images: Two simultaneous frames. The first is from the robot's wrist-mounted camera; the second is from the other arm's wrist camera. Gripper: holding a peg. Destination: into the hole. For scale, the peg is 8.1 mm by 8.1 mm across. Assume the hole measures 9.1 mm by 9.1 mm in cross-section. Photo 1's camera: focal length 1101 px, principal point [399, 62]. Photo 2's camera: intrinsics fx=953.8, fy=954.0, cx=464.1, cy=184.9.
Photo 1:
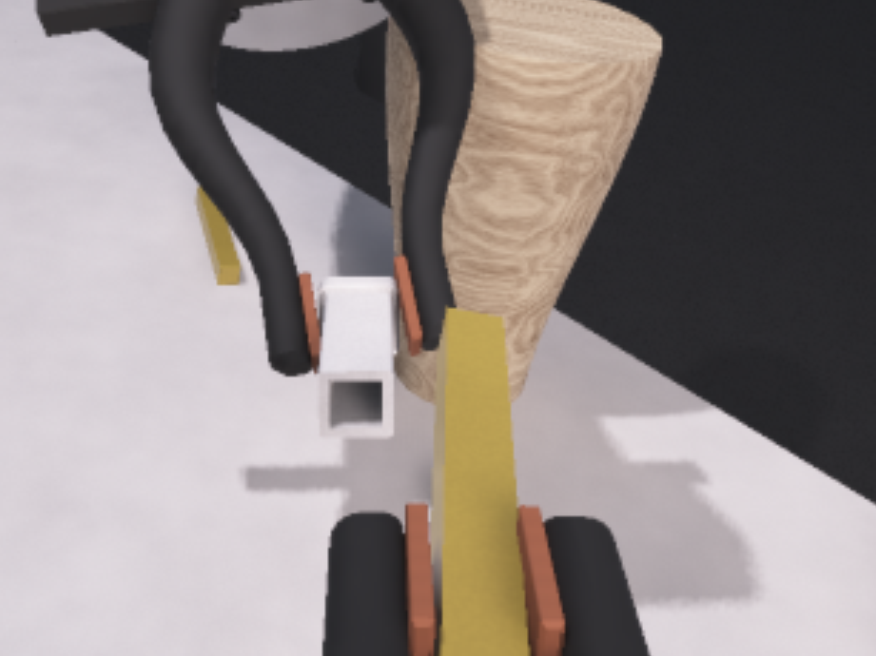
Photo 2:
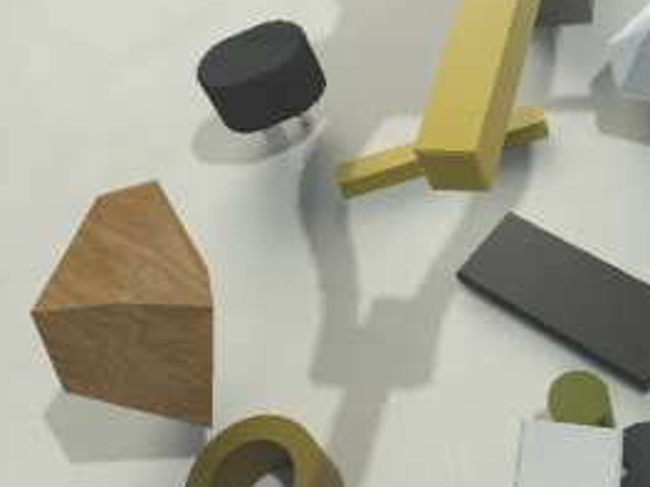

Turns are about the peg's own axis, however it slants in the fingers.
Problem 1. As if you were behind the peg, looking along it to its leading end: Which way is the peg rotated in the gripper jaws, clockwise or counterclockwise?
clockwise
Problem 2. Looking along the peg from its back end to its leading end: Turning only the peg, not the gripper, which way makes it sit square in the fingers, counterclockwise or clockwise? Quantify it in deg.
8° counterclockwise
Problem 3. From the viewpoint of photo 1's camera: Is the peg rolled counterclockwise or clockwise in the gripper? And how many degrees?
8° clockwise
